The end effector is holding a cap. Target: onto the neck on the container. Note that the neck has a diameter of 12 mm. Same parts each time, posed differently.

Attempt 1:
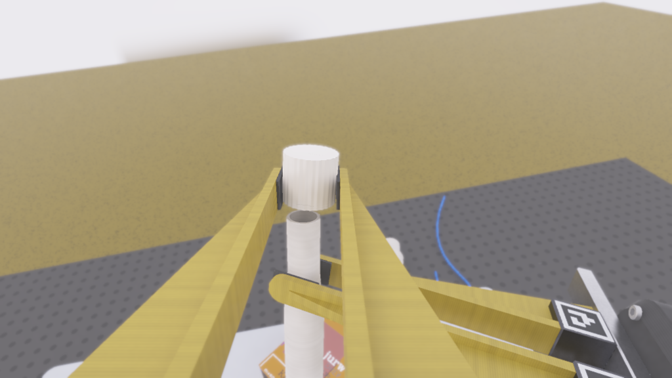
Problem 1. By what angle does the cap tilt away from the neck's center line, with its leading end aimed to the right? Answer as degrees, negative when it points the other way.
-3
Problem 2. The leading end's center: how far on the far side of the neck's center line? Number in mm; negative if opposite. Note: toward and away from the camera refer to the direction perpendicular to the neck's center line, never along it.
4
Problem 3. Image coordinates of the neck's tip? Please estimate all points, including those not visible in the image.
[303, 216]
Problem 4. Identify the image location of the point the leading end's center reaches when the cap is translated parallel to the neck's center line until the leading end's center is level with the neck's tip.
[308, 211]
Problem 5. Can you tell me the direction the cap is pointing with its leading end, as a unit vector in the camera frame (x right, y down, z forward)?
[-0.07, 0.93, 0.37]

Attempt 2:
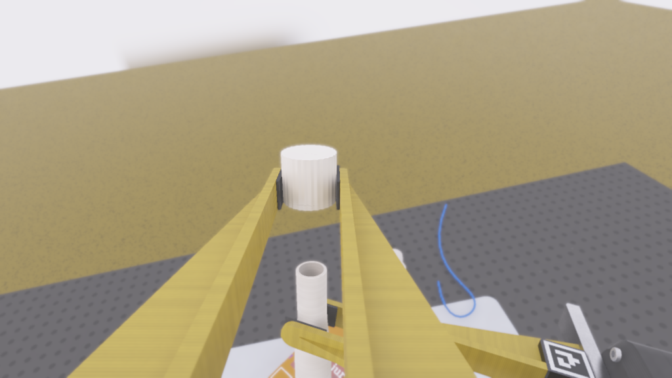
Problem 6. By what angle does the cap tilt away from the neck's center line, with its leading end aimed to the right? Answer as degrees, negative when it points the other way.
0
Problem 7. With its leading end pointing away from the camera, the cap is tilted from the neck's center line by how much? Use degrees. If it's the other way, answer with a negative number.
0
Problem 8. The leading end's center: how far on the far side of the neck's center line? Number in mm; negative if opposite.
0
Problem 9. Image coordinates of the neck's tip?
[311, 269]
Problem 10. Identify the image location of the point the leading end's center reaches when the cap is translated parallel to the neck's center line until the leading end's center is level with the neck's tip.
[311, 269]
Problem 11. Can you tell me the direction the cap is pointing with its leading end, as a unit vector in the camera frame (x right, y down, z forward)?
[-0.01, 0.93, 0.37]

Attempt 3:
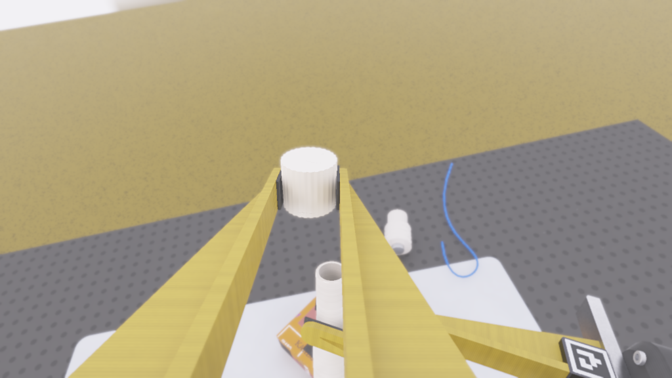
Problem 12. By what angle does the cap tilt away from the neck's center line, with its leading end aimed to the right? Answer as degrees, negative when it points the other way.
-1
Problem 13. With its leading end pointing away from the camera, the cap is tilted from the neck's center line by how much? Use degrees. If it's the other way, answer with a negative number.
2
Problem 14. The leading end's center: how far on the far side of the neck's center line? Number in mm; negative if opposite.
9
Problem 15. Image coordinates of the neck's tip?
[331, 271]
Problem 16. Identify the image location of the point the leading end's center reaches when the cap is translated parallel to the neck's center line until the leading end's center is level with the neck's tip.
[311, 255]
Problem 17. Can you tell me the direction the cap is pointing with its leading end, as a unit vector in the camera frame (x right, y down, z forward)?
[-0.02, 0.86, 0.52]

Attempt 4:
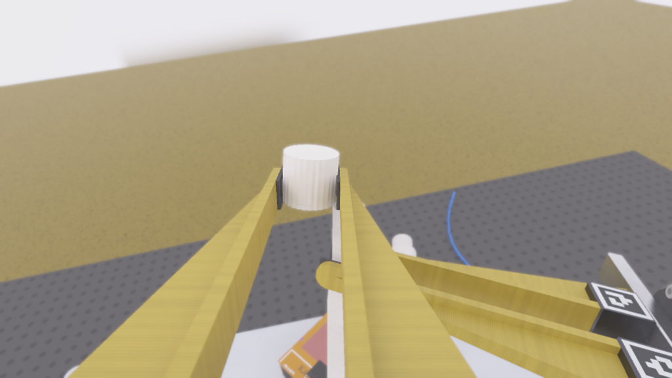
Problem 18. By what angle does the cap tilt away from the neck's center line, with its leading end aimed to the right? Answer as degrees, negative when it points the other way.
-4
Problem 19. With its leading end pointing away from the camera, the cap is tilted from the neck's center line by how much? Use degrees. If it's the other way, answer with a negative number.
0
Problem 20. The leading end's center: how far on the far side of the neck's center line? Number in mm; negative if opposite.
-2
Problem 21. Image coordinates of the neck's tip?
[348, 205]
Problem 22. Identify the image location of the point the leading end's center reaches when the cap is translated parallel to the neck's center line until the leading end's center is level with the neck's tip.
[309, 208]
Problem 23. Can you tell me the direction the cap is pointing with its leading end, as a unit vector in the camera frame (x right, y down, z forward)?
[-0.08, 0.93, 0.36]

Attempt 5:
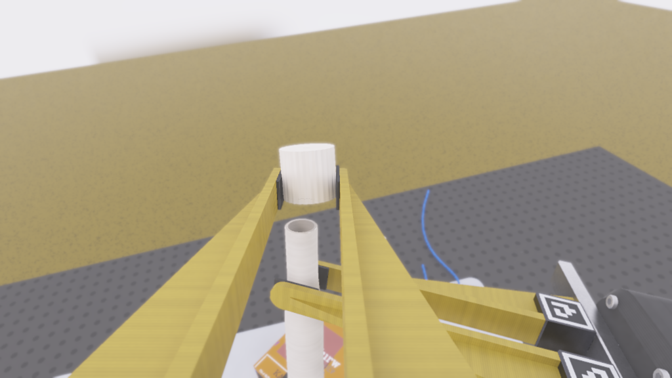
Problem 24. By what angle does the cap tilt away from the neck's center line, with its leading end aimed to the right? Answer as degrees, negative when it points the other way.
3
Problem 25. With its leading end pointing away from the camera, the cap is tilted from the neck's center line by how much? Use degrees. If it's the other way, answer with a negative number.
-8
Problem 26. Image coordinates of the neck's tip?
[301, 225]
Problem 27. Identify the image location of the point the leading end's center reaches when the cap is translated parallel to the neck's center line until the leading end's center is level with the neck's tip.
[311, 225]
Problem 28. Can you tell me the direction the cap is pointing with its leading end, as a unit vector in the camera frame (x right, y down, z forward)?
[0.05, 0.97, 0.24]

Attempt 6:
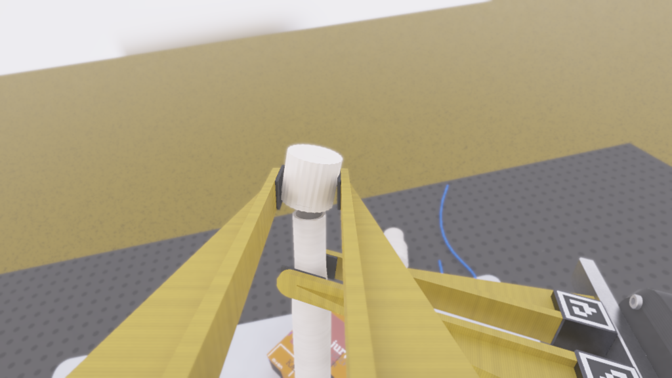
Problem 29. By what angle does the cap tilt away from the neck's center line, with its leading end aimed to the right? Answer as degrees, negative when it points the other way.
-11
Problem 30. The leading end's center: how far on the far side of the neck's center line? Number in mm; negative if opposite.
1
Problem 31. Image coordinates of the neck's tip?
[309, 213]
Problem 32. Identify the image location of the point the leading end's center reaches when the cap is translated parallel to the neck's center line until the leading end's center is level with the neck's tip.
[307, 211]
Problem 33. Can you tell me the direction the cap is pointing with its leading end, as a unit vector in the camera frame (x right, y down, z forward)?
[-0.19, 0.90, 0.38]
